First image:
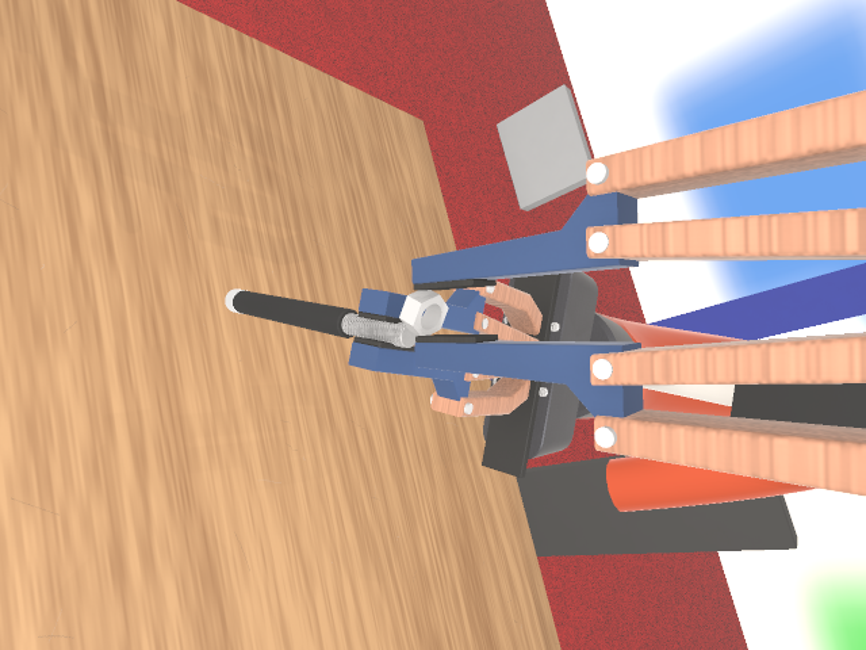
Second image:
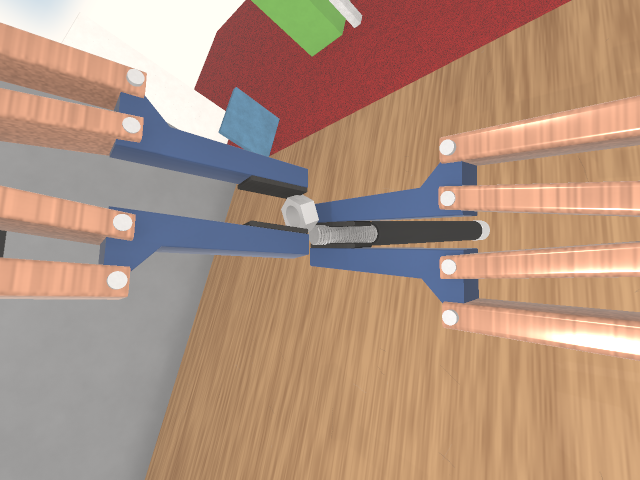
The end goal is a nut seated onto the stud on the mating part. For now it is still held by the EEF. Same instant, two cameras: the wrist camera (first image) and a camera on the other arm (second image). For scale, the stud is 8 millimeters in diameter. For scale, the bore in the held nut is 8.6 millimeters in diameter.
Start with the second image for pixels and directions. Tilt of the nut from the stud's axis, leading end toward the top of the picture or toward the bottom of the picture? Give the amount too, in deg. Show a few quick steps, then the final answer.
Leading end at (306,212)
10 mm back along its center line: (286,218)
If it were straight, that would be at (284,211)
The difference has a component of 7.2 px toward the bottom of the picture
At about 2.71 px/mm, that's 7.2 / 2.71 = 2.7 mm
Its back end leans asin(2.7 / 10) = 16° that way, so its leading end points toward the top of the picture
=> Up, 16°

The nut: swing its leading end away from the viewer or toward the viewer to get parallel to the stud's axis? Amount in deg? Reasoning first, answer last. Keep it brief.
If it were straight, the nut would be seen about 55° from end-on
It's seen about 53° from end-on
Its back end leans 55 - 53 = 2° toward the viewer, so its leading end points away from the viewer
=> Toward, 2°
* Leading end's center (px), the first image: (416,308)
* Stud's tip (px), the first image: (409,336)
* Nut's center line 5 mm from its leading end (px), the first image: (427,314)
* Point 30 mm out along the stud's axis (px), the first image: (484,351)
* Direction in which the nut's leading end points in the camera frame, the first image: [-0.67, -0.39, 0.63]
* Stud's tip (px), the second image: (313,235)
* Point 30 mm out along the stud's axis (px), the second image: (242,237)
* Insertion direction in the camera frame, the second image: [0.80, -0.03, 0.60]
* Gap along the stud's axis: 2.1 mm
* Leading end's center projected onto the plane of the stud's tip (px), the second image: (311,212)
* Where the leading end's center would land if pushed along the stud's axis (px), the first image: (412,307)
